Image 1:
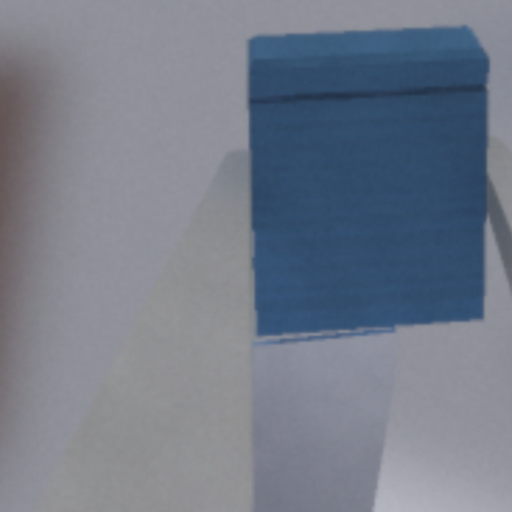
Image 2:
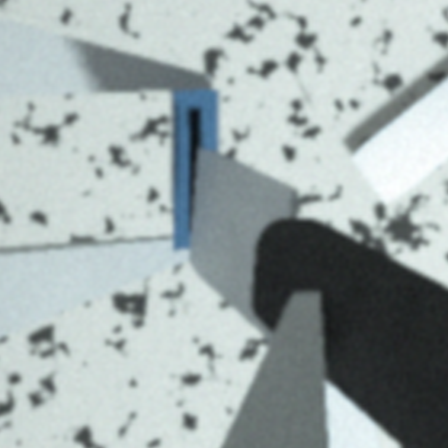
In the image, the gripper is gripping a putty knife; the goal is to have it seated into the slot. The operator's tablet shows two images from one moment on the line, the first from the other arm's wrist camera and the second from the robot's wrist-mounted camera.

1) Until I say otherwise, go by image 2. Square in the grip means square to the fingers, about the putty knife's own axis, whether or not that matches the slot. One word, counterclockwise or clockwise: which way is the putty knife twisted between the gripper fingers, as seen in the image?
clockwise
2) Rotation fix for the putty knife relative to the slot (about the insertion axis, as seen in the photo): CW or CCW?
CCW
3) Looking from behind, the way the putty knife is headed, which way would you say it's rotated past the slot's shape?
Clockwise.
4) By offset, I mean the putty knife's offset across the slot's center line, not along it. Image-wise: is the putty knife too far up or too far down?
Too far down
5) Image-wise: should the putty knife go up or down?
Up
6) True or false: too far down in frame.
True
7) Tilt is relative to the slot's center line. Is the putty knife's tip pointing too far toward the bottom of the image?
No
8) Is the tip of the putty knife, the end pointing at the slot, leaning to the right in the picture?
No
